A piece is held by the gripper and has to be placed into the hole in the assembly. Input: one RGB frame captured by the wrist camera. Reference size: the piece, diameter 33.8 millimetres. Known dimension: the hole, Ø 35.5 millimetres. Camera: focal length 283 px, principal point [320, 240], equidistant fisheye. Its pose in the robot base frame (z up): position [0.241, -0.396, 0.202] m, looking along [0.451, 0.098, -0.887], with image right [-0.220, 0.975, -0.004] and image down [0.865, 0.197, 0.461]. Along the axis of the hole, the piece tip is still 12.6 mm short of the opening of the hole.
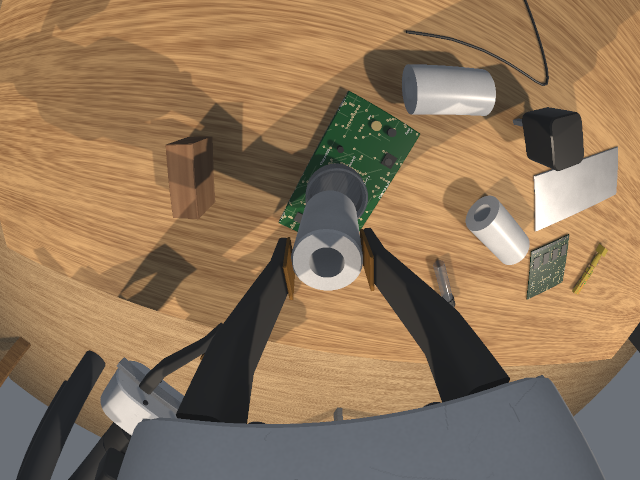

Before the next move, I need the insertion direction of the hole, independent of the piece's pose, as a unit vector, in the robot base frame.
[0.00, 0.00, -1.00]

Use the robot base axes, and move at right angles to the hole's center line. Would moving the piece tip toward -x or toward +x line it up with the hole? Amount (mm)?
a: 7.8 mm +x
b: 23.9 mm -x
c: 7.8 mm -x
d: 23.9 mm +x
c

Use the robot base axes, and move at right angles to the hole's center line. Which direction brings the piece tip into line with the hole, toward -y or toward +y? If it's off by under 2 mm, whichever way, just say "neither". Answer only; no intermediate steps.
+y

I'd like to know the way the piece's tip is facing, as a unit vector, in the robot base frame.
[-0.02, 0.05, -1.00]

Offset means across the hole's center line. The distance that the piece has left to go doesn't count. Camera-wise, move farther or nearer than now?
Nearer
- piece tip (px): [330, 215]
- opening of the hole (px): [336, 199]
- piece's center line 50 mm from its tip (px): [327, 255]
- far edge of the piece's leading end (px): [332, 238]
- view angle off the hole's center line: 19 degrees
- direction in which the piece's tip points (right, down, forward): [0.06, -0.46, 0.88]
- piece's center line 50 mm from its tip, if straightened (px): [333, 255]
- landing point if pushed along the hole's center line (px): [329, 208]
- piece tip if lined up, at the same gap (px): [337, 205]
